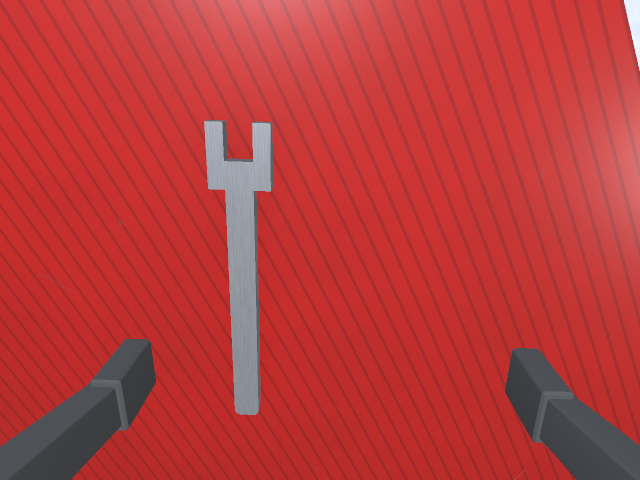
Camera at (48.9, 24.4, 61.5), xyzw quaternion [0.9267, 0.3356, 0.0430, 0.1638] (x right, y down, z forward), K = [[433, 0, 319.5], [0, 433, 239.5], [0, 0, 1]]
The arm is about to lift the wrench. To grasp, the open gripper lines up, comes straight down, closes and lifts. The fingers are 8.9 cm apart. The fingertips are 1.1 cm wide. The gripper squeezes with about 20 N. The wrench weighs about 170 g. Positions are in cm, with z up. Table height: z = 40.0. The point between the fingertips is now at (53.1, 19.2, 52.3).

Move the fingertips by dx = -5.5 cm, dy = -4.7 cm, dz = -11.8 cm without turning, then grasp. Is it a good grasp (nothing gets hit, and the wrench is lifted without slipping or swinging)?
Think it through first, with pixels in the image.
Open fingertips: (105, 225) and (277, 228)
Their height above the table: 0.5 cm
Way in: clear.
The fingers overlap it by 0.3 cm from their tips.
Width at the pads: 1.6 cm
Once gripped, the pads press on it head-on.
Weight: about 170 g
Center of mass: (243, 269), 2.4 cm horizontally from the middle of where it's gripped
The pads can hold that.
Answer: Yes

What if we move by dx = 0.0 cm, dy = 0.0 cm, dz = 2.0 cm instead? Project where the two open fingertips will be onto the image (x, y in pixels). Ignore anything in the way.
(117, 418) and (544, 430)

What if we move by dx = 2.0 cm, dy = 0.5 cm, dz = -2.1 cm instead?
(246, 344) and (540, 351)
